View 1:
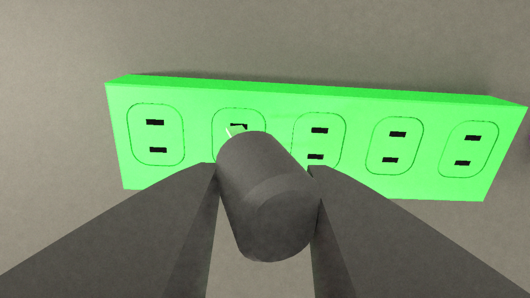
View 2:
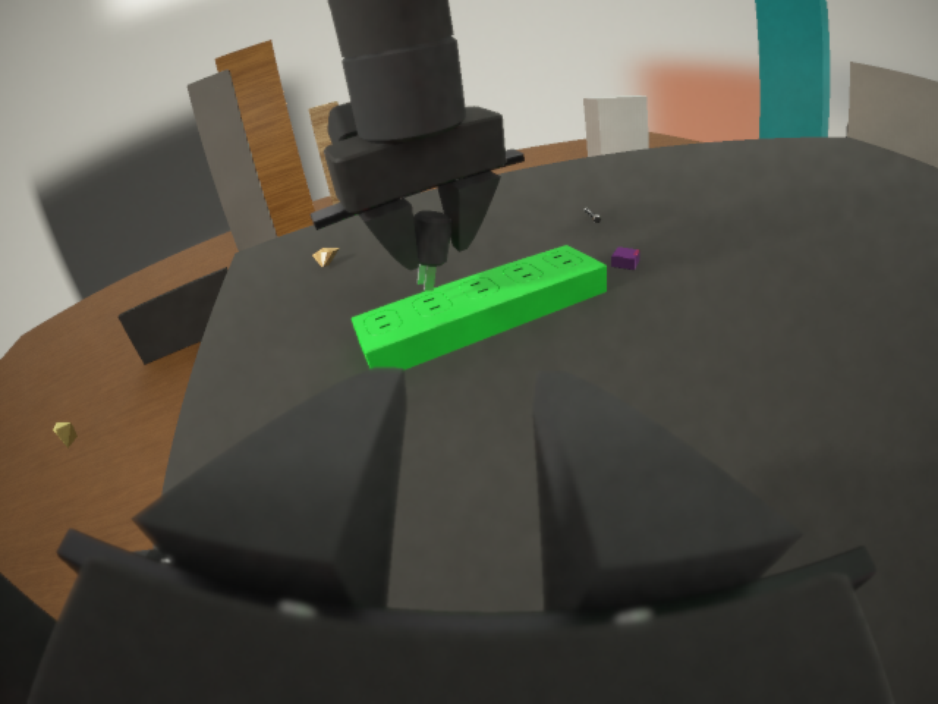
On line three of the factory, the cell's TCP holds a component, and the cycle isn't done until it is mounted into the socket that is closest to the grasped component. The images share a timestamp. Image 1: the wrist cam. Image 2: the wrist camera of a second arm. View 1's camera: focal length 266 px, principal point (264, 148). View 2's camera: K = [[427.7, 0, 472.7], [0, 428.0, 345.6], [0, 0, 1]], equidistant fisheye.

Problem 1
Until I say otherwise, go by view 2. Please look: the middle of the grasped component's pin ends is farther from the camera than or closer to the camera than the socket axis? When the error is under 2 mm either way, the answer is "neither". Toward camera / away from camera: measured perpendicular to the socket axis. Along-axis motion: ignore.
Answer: farther
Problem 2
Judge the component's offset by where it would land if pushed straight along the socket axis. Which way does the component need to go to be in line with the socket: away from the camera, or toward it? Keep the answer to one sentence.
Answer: It needs to go toward the camera.
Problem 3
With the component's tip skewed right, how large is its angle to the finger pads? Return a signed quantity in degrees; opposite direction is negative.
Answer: -20
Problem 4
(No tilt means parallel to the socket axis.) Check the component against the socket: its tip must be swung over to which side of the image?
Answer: Right
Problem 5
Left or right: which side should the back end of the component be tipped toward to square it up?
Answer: Left
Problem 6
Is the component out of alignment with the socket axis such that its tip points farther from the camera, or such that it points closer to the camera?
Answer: closer
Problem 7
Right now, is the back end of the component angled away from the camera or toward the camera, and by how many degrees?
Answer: Away from the camera, 3 degrees
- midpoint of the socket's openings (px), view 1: (238, 140)
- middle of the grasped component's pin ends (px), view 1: (234, 142)
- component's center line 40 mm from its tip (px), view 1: (270, 204)
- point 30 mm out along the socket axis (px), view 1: (233, 174)
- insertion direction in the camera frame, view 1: [-0.04, -0.41, 0.91]
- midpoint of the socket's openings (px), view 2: (431, 303)
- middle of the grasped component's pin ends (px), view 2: (424, 287)
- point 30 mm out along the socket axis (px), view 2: (422, 263)
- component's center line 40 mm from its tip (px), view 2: (431, 228)
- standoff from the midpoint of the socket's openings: 11.5 mm
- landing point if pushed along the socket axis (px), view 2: (428, 302)
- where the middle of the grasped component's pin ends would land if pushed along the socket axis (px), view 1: (235, 132)
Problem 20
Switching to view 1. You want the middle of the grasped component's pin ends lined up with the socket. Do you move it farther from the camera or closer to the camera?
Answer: farther
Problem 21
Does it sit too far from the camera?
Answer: No.
